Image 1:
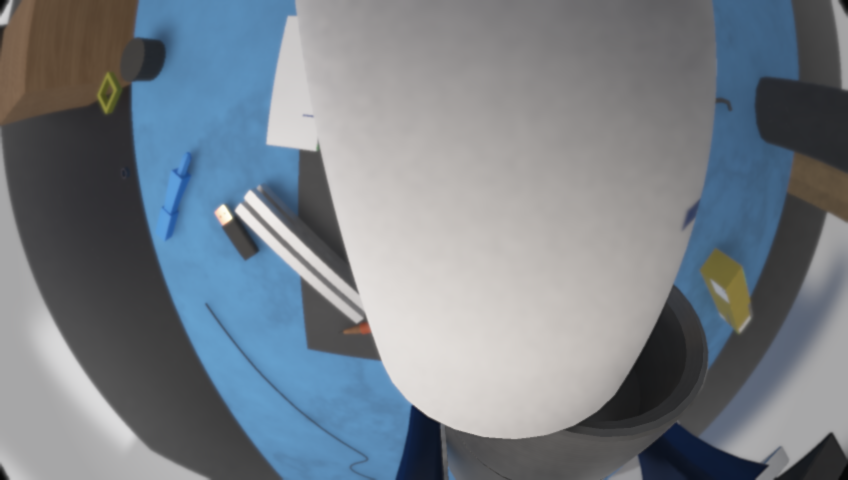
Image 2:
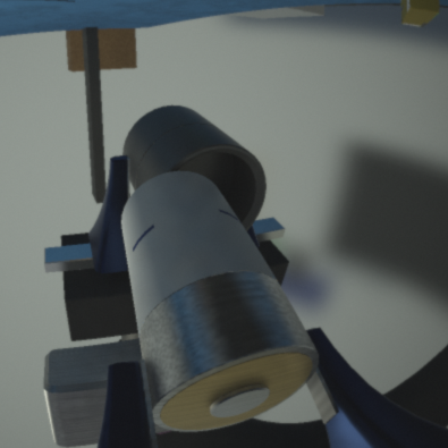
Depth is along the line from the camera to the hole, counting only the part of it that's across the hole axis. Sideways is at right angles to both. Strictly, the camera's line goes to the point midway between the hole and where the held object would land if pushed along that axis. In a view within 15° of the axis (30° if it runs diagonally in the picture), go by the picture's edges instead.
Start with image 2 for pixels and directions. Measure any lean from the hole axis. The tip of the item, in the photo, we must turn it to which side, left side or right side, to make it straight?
left
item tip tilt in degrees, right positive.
4
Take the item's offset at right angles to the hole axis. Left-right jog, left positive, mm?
-12 mm
